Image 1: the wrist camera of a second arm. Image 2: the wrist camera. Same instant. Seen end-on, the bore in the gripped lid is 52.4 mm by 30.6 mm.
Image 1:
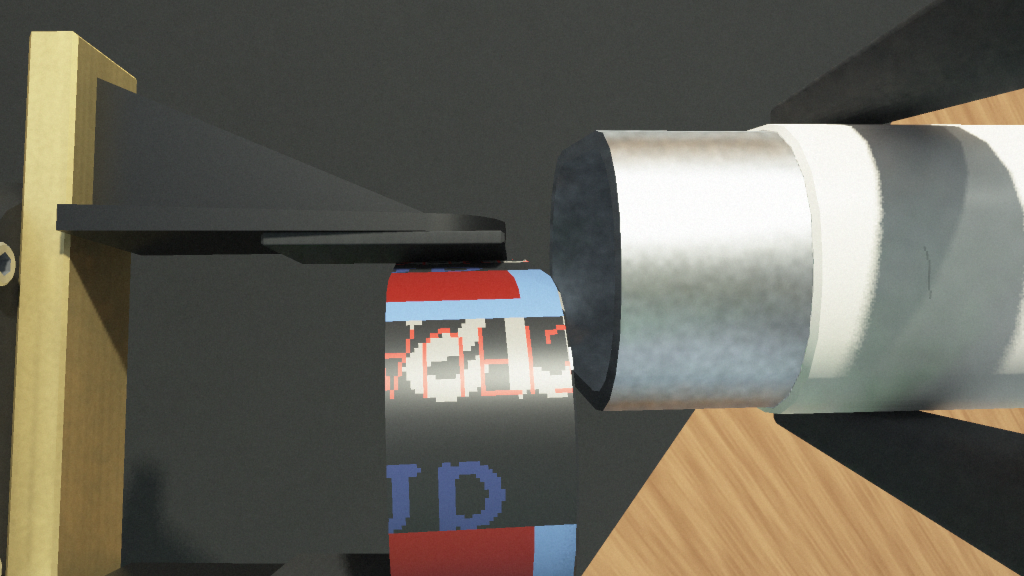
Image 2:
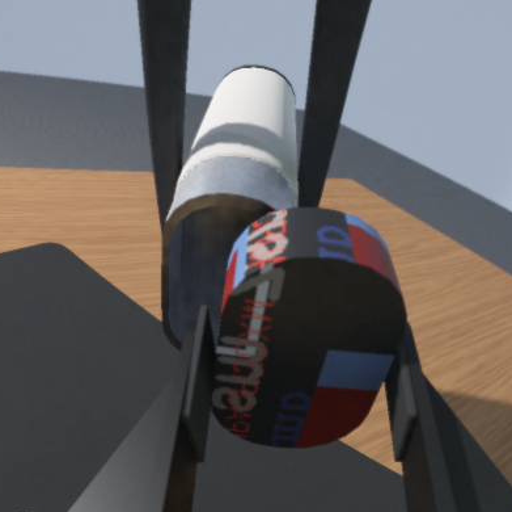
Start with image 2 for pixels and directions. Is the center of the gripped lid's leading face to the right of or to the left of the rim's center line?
Right

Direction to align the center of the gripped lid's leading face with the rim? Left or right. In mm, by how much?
Left, 18 mm

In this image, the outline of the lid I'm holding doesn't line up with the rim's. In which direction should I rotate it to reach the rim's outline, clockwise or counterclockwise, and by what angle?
Counterclockwise, 2°.

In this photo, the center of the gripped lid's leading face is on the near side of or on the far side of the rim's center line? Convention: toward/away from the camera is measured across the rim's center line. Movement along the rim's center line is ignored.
Far side

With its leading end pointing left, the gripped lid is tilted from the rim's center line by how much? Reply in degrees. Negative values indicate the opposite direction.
1

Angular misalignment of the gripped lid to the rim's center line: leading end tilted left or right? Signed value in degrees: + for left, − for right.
1

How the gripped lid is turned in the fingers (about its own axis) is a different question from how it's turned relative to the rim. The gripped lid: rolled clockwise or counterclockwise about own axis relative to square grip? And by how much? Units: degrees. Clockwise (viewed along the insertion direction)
Clockwise, 11°
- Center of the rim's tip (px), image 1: (577, 266)
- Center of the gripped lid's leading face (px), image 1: (540, 410)
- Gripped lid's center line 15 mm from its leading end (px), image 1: (418, 415)
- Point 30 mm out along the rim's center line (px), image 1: (326, 269)
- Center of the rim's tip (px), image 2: (224, 290)
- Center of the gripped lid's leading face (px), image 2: (299, 314)
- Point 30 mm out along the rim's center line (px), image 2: (209, 389)
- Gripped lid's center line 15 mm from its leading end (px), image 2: (301, 362)
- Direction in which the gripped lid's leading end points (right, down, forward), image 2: [-0.03, -0.44, 0.90]
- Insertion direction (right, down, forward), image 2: [-0.01, -0.45, 0.89]
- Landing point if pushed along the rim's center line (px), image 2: (299, 302)
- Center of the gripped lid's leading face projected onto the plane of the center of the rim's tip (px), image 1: (576, 409)

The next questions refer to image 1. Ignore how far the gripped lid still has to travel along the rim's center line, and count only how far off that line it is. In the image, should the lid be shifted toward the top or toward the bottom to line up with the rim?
Toward the top

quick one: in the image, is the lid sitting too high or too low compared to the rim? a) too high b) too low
b
